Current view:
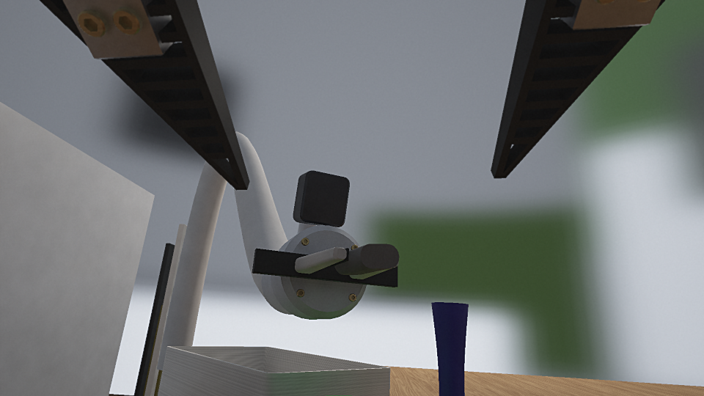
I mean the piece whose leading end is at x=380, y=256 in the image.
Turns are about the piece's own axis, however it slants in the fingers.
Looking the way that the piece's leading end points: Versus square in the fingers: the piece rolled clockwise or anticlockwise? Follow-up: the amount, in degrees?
6 deg clockwise
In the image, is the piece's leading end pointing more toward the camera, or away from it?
toward
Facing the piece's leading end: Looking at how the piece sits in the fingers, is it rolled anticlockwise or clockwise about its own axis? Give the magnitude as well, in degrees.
6 deg anticlockwise
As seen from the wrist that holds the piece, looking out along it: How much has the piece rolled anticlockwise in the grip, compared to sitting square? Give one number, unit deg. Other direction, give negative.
-6
